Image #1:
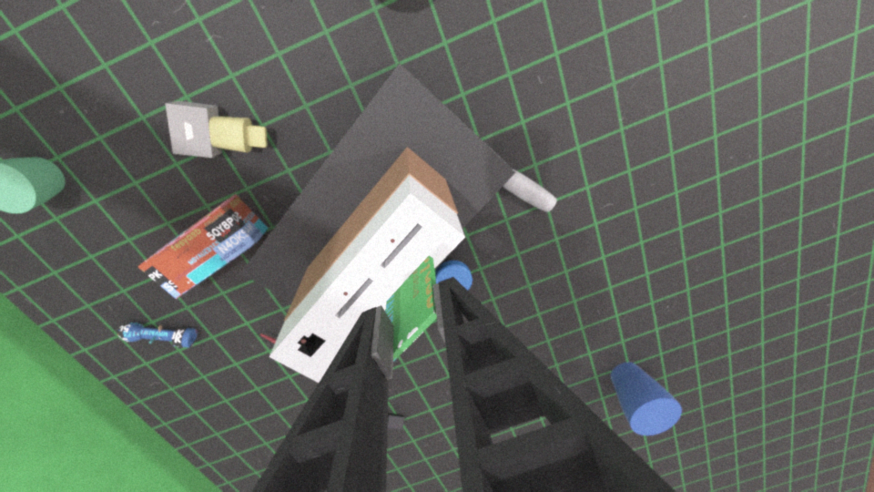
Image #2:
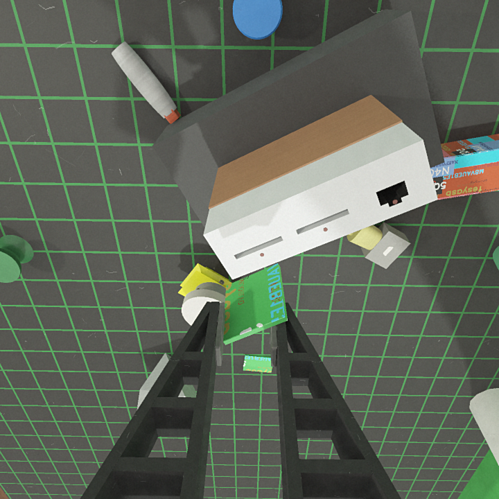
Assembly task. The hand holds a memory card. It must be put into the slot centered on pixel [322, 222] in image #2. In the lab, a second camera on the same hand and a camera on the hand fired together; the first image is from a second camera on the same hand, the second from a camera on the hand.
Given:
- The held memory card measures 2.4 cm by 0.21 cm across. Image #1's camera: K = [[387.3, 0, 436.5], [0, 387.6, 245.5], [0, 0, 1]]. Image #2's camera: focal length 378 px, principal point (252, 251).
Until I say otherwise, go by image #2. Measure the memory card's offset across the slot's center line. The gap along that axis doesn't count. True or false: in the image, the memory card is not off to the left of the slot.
False

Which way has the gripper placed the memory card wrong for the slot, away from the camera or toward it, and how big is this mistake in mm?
Away from the camera, 7 mm.

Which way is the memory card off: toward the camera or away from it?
Away from the camera, 7 mm.

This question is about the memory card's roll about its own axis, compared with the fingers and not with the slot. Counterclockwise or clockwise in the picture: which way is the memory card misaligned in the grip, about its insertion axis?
counterclockwise

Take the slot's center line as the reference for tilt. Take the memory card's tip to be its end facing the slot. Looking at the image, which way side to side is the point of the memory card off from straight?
Left

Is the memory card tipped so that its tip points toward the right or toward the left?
Its tip points toward the left.
